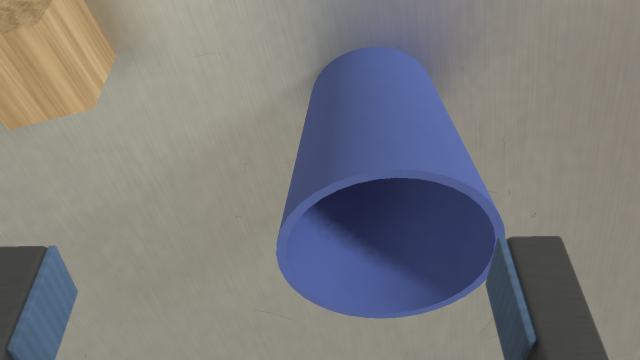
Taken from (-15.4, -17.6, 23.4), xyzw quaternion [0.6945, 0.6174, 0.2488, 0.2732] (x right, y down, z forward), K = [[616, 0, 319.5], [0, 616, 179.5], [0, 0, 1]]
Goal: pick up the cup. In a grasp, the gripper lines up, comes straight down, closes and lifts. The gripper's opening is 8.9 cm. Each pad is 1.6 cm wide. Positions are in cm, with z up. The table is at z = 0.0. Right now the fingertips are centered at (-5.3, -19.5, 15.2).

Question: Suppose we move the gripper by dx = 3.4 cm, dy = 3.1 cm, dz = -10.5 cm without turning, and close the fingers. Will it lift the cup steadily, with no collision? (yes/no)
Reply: no
